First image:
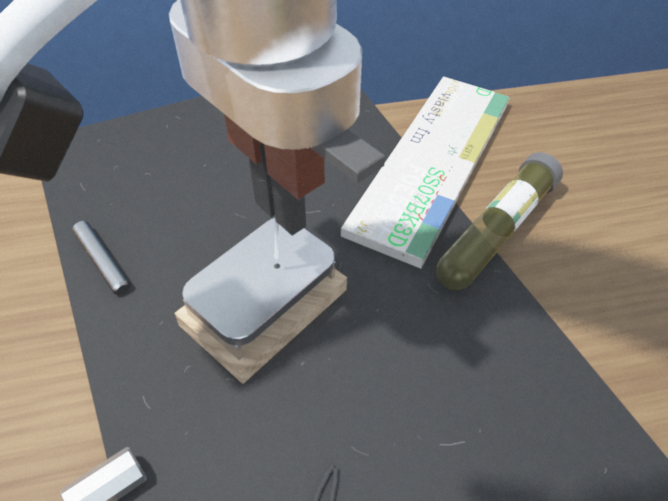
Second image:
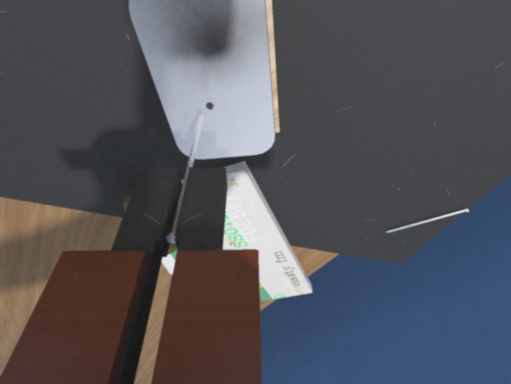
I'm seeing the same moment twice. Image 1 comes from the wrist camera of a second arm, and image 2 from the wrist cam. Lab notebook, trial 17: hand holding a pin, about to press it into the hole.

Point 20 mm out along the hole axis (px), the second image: [205, 131]
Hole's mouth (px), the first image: [277, 266]
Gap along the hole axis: 8.8 mm
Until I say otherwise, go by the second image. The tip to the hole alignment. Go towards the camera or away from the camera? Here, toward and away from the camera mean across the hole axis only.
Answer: Away
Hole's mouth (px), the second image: [209, 105]
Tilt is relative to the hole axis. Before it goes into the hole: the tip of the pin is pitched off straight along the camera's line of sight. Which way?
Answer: Toward the lens
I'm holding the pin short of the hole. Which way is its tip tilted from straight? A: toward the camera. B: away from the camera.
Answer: A
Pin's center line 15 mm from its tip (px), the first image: [276, 243]
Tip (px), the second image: [202, 113]
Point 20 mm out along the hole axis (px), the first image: [275, 243]
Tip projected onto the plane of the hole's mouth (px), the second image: [204, 102]
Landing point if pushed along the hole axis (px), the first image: [277, 269]
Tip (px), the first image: [276, 260]
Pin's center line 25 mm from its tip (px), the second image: [193, 151]
